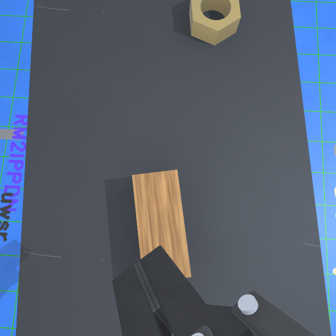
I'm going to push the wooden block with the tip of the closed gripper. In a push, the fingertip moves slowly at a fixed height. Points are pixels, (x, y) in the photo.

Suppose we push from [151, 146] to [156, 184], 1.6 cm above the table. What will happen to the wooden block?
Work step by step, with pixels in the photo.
In the photo, it goes mostly down.
The center of mass is at [161, 224].
The push's line passes through the center of mass.
Pushing down, through the center of mass, slides it with almost no turn.
Answer: It slides along with almost no turn.
